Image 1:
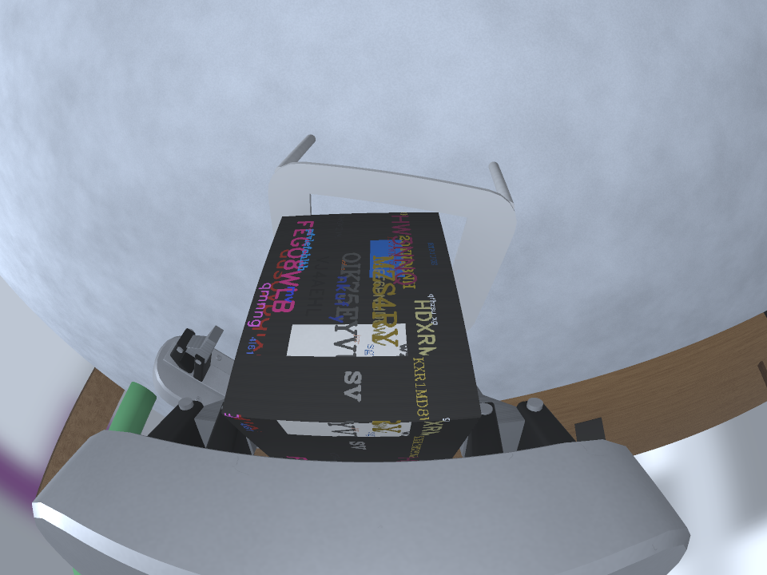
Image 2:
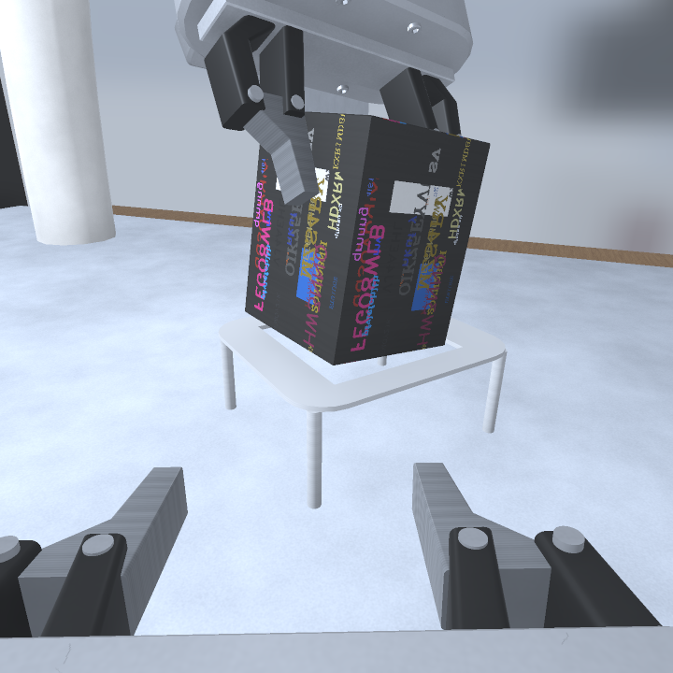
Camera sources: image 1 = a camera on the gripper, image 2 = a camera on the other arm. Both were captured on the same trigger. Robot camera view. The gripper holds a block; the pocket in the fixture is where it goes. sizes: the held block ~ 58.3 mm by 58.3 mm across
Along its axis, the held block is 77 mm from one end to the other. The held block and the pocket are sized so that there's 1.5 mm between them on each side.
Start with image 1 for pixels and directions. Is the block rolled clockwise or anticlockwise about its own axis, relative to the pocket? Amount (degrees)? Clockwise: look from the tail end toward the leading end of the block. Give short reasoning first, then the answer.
Across its leading end, its midline runs from (296, 271) to (431, 269)
Matched to the pocket, that would run from (295, 266) to (430, 274)
So it's rolled about 6° anticlockwise
=> 6° anticlockwise
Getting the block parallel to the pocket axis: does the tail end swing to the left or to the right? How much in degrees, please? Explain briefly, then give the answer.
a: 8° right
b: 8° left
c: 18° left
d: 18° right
Leading end at (363, 270)
50 mm back along its center line: (359, 375)
If it were straight, that would be at (337, 372)
The difference has a component of 21.9 px to the right
At about 3.06 px/mm, that's 21.9 / 3.06 = 7.2 mm
Its tail end leans asin(7.2 / 50) = 8° that way, so its leading end points to the left
=> b
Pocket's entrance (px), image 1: (380, 264)
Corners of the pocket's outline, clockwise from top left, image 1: (309, 193), (468, 217), (435, 320), (315, 300)
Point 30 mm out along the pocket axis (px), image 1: (369, 317)
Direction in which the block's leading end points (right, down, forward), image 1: [-0.01, -0.72, 0.69]
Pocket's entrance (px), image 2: (356, 336)
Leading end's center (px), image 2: (343, 328)
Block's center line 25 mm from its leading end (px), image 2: (353, 268)
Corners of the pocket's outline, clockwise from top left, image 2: (258, 326), (371, 302), (462, 346), (334, 384)
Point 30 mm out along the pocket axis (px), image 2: (359, 266)
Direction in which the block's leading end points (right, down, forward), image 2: [-0.14, 0.93, 0.33]
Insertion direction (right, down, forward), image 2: [-0.02, 0.92, 0.39]
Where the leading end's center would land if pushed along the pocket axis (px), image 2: (343, 339)
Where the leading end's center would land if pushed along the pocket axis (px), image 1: (365, 262)
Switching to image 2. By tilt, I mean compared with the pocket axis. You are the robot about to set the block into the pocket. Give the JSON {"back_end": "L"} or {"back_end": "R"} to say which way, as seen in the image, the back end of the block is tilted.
{"back_end": "R"}
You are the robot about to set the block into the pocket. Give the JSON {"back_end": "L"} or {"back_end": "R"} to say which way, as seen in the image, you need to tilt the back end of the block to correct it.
{"back_end": "L"}
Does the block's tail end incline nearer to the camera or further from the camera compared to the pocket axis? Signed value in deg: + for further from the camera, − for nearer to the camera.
4
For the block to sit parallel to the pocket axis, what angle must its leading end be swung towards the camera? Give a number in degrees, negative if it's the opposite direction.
-4
